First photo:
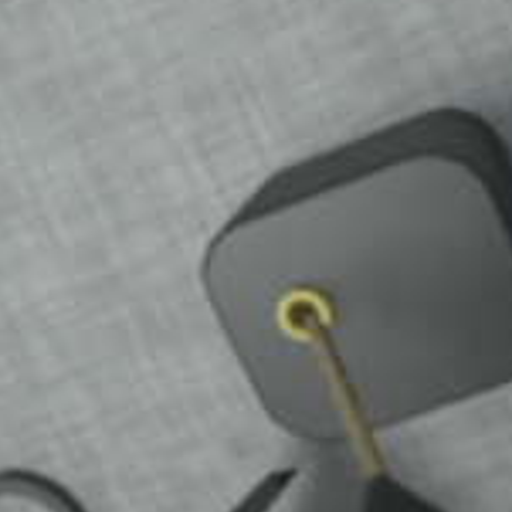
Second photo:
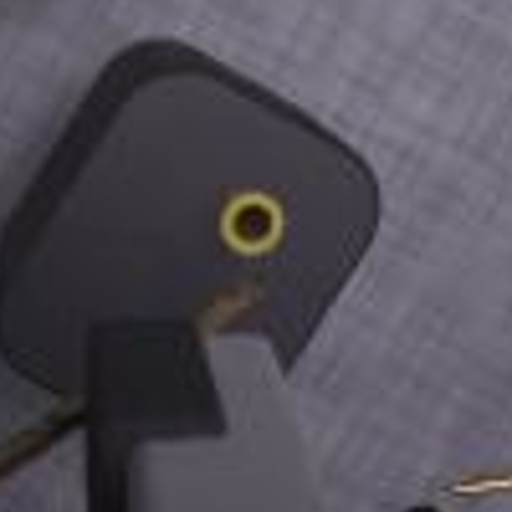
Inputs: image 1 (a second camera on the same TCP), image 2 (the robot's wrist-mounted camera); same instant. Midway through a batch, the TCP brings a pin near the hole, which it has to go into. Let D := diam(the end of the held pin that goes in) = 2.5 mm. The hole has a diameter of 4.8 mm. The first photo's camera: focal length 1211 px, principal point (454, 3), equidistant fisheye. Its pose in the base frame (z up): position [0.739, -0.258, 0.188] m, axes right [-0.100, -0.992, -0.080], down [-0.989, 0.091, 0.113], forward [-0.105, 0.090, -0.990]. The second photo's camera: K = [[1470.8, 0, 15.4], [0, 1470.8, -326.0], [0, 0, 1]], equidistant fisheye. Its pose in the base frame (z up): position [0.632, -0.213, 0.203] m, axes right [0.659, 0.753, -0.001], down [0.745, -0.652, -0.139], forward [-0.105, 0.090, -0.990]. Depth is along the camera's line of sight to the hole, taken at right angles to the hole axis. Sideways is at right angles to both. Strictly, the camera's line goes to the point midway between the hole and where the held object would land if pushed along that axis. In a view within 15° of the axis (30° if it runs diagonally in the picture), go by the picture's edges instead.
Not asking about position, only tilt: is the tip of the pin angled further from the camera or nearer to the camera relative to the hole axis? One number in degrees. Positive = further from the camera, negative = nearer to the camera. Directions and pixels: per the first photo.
-3

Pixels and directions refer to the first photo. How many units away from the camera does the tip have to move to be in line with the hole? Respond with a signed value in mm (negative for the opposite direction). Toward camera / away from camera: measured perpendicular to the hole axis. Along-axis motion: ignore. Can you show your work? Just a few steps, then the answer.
The first photo: tip at (309, 310), hole at (303, 315)
The second photo: tip at (263, 277), hole at (252, 223)
Let g be the gap along the axis, d the offset away from the first photo's camera, and s the offset to the right in the first photo
s ≈ 0.4 mm
In the first photo it looks -1.1 mm out along the axis: 0.41 g + 0.91 d = -1.1
In the second photo it looks 5.9 mm out along the axis: 0.28 g - 0.86 d - 0.43 s = 5.9
Solving: g = 7.5 mm, d = -4.6 mm
So: 4.6

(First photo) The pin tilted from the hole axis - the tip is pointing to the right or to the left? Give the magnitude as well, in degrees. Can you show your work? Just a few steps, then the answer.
Tip at (309, 310)
20 mm back along its center line: (349, 407)
If it were straight, that would be at (276, 370)
The difference has a component of 82.2 px to the right
At about 8.53 px/mm, that's 82.2 / 8.53 = 9.6 mm
Its tail end leans asin(9.6 / 20) = 29° that way, so its tip points to the left
So: 29° left
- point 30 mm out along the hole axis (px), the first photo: (252, 407)
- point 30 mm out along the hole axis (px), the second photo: (299, 292)
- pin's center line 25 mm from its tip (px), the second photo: (177, 341)
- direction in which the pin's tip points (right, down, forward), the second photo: [0.49, 0.11, 0.87]
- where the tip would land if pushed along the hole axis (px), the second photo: (253, 261)
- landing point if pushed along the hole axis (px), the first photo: (320, 290)

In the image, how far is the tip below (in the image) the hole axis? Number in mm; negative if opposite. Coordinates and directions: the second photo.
4.6

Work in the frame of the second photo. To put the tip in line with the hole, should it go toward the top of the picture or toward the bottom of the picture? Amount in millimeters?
4.6 mm up
